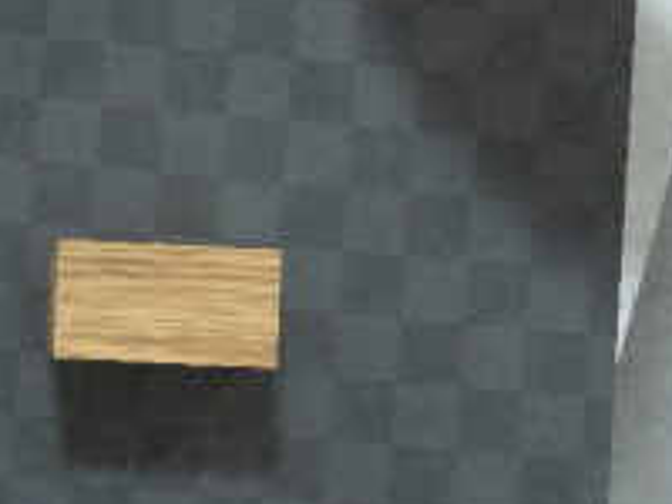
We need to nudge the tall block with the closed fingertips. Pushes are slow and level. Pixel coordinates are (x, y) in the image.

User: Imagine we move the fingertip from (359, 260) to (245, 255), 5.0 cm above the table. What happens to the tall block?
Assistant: It slides, and turns counterclockwise by about 15° (seen from above).
